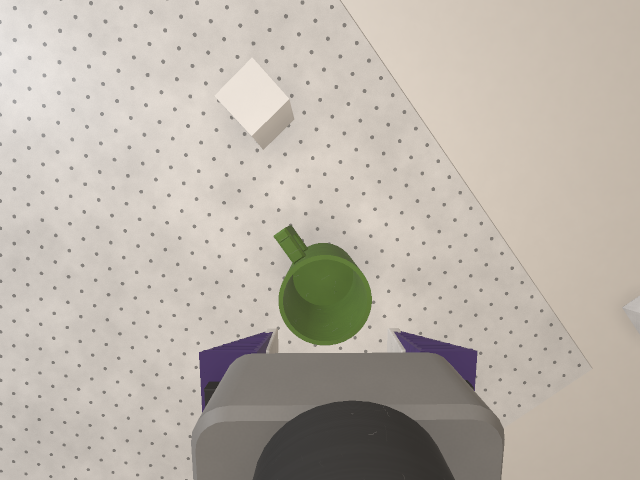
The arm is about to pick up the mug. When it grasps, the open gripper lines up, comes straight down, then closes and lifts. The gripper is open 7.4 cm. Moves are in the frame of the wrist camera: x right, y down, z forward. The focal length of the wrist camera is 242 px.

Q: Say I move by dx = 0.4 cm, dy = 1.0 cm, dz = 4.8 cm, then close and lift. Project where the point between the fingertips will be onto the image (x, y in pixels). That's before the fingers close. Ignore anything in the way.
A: (334, 328)

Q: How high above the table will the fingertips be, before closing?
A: 5.0 cm

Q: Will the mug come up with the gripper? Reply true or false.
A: false
